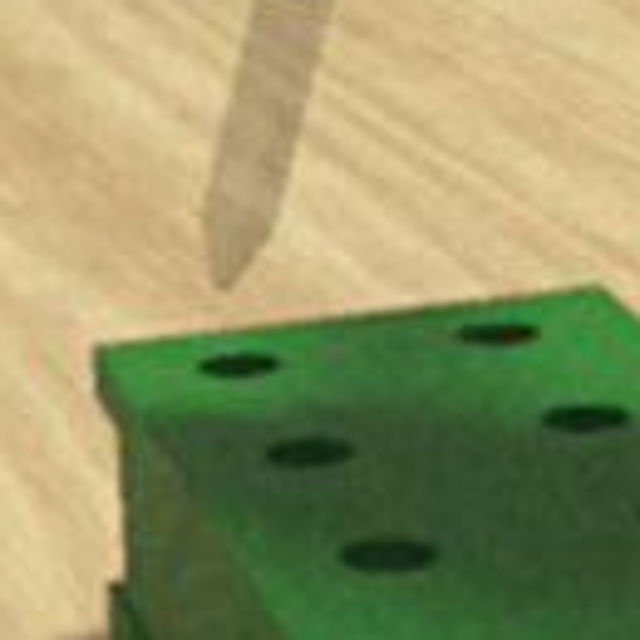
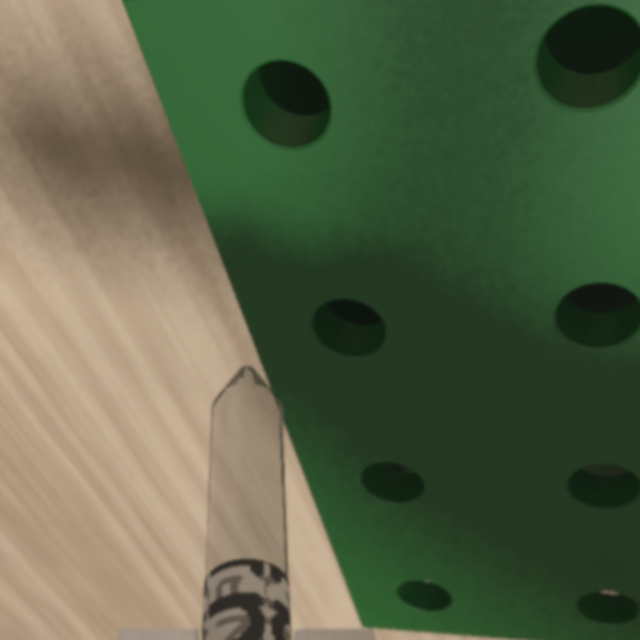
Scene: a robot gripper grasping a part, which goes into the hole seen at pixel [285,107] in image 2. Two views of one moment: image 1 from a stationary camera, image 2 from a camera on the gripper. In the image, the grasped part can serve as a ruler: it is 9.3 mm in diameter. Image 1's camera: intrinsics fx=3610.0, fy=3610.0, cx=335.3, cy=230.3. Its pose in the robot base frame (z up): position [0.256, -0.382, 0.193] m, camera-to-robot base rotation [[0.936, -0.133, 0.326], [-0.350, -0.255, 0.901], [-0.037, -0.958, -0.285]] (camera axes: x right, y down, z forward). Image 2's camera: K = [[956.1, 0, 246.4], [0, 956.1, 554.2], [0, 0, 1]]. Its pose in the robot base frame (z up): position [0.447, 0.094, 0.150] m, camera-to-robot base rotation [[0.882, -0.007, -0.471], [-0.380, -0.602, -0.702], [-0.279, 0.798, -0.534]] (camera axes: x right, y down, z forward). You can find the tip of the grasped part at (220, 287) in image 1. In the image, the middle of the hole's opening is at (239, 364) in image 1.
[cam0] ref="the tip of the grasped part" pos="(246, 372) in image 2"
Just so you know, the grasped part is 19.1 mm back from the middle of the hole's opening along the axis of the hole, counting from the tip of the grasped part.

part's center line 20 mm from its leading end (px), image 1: (260, 129)
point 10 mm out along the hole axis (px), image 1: (235, 291)
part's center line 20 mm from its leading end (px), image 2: (246, 473)
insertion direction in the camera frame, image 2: [0.28, -0.80, 0.53]
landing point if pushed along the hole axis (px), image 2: (283, 281)
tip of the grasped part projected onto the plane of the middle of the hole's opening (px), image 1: (227, 434)
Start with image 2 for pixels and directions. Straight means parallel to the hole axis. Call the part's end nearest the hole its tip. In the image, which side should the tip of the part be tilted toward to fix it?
Right
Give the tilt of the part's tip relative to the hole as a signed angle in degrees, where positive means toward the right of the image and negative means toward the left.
-13°
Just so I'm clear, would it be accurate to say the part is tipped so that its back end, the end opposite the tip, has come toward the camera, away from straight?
Yes
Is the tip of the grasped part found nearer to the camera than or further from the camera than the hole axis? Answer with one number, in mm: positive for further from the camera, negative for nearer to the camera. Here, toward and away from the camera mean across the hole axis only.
+25.5
